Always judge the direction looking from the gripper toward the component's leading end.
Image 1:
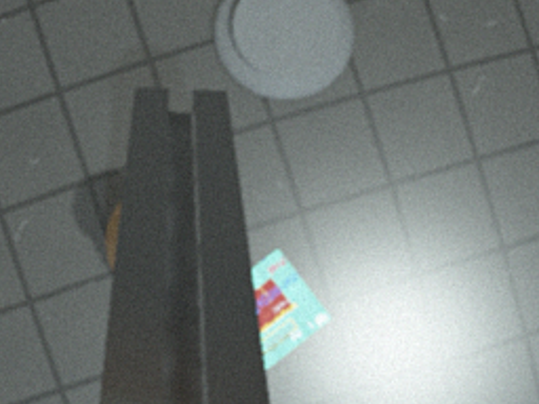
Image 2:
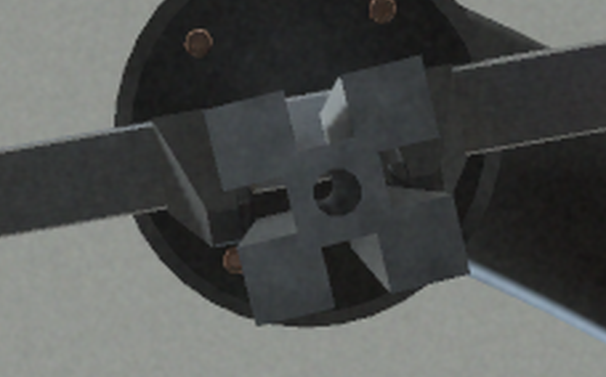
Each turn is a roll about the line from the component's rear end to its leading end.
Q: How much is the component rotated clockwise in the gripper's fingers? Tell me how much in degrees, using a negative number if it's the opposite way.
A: 4.0
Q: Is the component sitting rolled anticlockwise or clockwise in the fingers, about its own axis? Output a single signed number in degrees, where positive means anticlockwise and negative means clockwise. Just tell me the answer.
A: -4.0
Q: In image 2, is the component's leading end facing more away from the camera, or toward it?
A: Toward
